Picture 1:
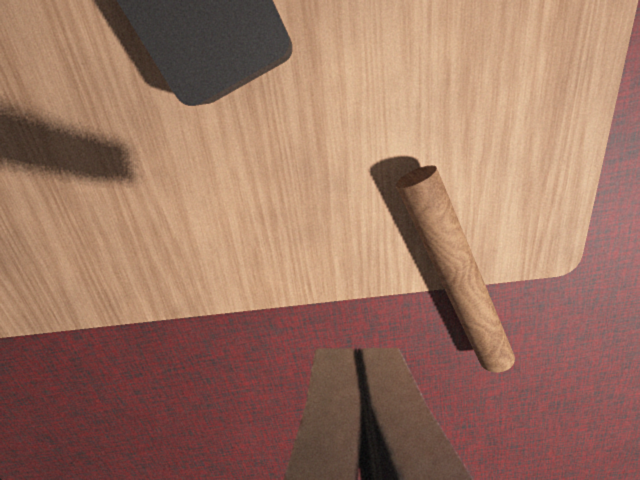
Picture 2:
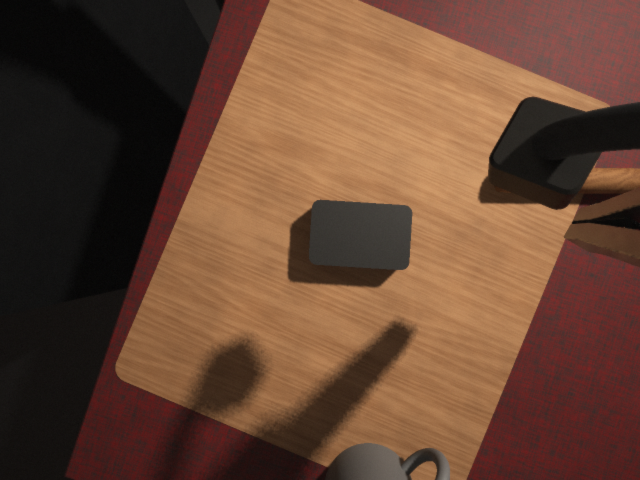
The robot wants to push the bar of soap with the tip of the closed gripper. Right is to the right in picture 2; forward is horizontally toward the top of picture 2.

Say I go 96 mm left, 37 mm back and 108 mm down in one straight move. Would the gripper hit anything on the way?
Yes.
